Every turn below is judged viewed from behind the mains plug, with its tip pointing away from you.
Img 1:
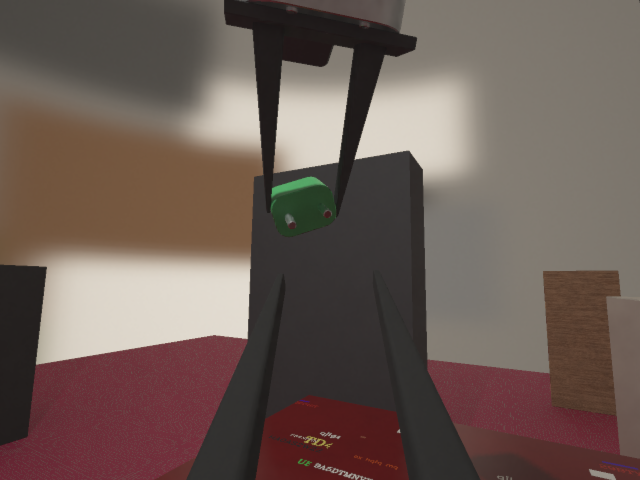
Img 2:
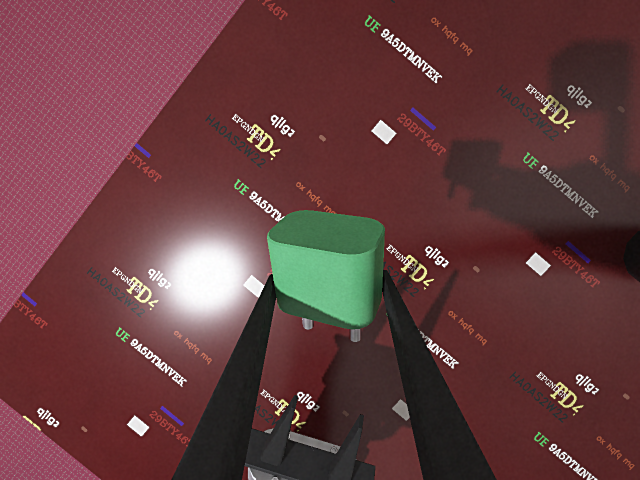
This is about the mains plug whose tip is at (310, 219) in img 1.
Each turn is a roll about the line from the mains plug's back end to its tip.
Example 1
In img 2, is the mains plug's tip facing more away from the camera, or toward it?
away
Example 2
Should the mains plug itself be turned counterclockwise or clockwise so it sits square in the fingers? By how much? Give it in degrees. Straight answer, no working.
counterclockwise, 21°
